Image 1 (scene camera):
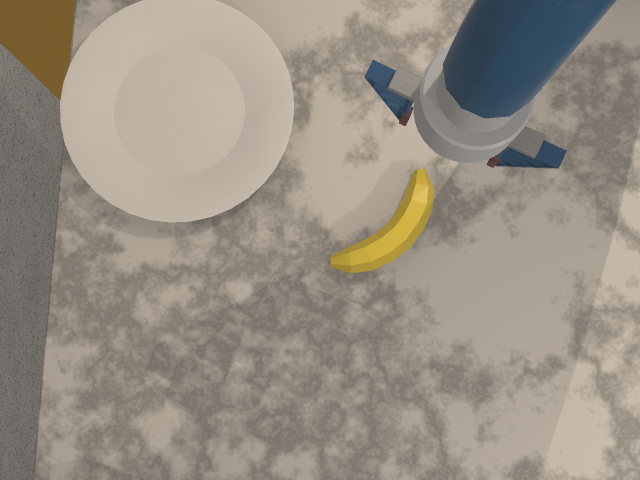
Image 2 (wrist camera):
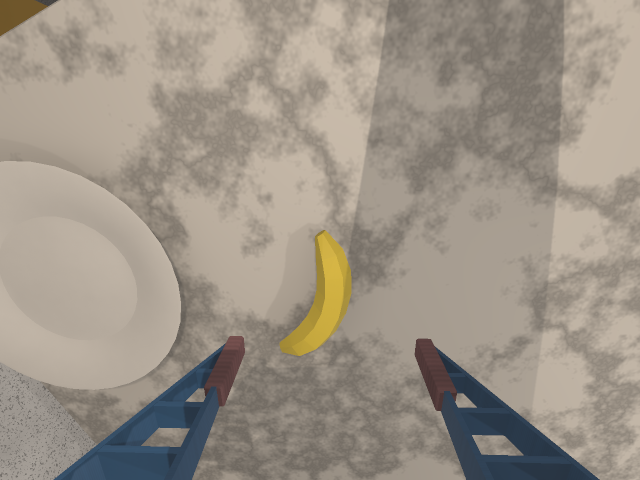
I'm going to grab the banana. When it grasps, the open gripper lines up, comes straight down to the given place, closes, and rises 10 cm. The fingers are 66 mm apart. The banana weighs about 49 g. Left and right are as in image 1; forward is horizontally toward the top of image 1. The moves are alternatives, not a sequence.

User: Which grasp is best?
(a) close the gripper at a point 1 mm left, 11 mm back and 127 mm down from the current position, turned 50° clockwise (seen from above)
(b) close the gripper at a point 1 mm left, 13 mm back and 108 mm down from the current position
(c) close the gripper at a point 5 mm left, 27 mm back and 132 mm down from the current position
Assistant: (c)

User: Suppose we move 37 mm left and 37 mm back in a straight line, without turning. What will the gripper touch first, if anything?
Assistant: Nothing

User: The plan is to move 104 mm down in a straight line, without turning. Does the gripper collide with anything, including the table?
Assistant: No
